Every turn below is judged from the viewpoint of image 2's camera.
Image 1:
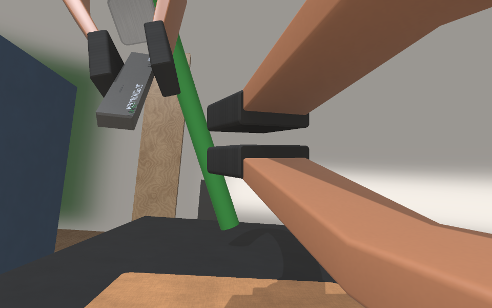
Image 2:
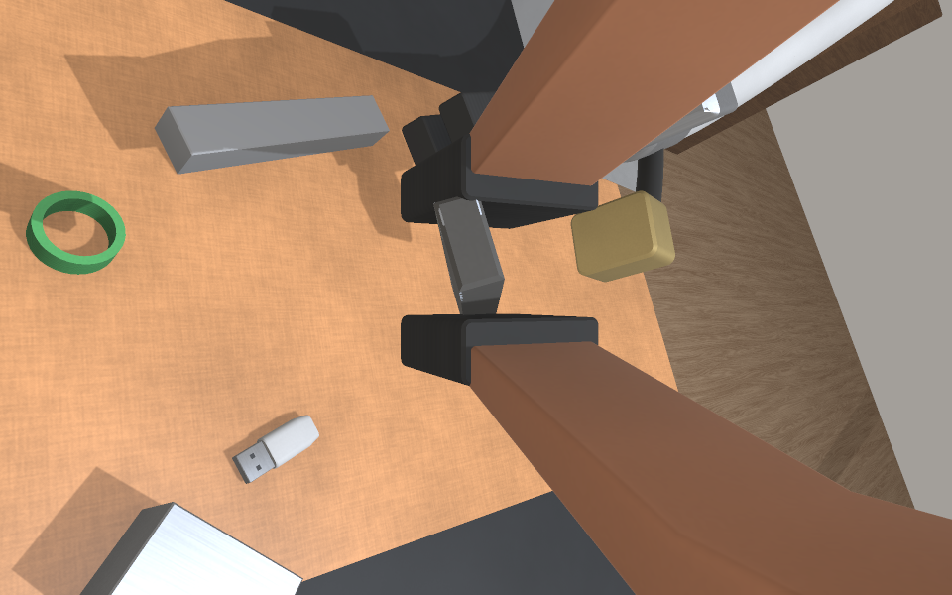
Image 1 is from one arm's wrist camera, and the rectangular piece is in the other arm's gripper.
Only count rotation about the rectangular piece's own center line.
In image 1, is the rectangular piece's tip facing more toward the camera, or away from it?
toward
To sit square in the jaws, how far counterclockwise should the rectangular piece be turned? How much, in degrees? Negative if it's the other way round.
-16
